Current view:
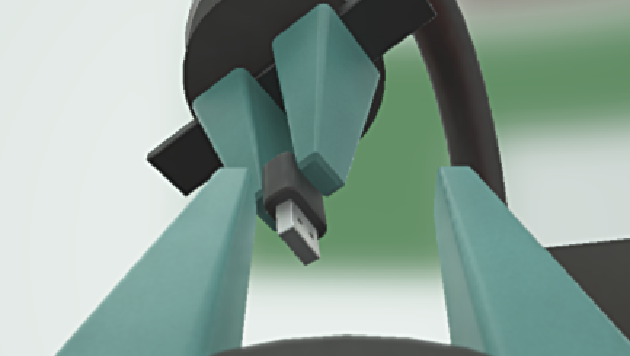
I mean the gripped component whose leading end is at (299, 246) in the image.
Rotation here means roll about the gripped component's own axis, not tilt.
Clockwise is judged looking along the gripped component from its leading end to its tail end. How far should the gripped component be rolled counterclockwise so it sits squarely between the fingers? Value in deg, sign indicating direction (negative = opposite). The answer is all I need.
5
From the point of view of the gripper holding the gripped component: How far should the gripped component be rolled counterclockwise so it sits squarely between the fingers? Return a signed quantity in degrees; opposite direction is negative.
-5
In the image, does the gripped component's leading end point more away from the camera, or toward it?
toward
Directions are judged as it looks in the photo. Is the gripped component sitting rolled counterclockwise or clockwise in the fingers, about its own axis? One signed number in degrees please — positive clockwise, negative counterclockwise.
5
